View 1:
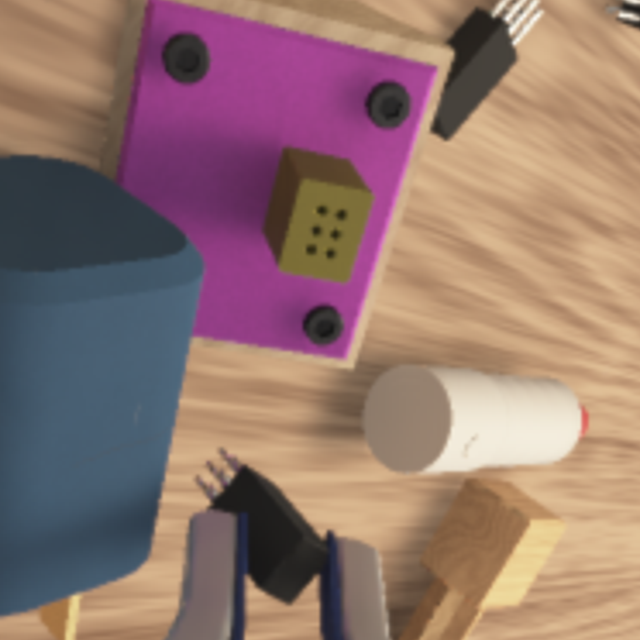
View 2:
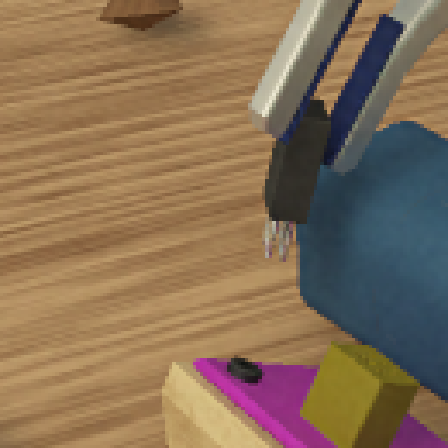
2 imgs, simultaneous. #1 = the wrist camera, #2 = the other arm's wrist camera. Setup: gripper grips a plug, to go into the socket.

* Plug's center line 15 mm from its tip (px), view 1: [262, 528]
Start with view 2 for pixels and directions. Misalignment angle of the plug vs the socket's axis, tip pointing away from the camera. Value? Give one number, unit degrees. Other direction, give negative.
+14
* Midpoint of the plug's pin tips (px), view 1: [214, 468]
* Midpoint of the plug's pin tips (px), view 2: [273, 250]
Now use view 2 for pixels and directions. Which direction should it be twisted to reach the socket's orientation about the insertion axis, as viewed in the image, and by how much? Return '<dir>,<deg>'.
counterclockwise,30
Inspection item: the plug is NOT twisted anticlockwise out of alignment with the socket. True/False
True
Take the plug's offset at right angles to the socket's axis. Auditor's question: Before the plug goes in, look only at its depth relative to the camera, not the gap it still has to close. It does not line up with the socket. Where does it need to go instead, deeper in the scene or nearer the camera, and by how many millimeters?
Nearer the camera, 27.3 mm
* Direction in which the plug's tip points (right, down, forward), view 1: [-0.46, -0.54, 0.70]
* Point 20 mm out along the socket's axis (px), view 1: [364, 302]
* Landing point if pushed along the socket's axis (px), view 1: [212, 459]
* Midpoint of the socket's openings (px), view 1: [325, 232]
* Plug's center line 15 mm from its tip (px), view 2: [294, 167]
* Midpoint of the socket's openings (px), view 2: [376, 363]
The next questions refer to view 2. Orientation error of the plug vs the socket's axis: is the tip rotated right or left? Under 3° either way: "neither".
Right
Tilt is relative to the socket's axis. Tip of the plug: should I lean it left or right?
Left.
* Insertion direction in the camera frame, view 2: [-0.40, 0.82, 0.42]
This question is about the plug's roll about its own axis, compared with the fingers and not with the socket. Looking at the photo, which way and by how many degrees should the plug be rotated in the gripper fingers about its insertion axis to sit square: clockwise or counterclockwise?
counterclockwise, 29°
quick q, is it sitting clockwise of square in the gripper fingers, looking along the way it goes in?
yes
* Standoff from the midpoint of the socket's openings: 0.0022 m
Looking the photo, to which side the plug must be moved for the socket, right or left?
Right
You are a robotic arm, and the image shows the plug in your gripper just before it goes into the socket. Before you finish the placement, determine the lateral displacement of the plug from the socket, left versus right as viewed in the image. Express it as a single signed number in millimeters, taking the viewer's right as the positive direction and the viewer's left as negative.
-21.8 mm
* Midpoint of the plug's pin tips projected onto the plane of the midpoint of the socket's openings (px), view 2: [268, 262]
